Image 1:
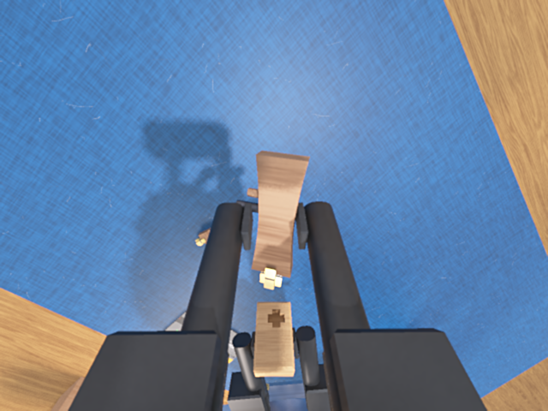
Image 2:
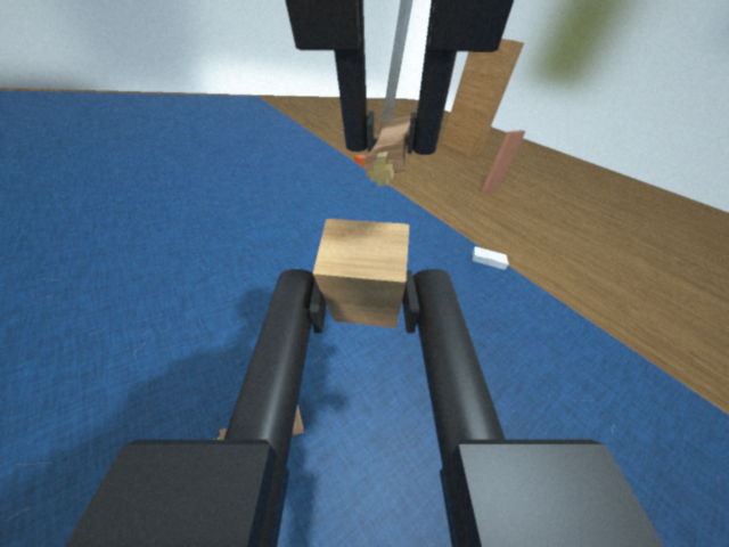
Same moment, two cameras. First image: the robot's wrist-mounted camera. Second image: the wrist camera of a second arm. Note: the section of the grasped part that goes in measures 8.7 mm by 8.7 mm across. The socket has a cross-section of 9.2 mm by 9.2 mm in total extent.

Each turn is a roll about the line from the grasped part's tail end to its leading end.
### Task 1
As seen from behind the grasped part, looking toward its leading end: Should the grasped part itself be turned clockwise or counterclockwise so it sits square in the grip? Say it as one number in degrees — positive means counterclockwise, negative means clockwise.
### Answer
13
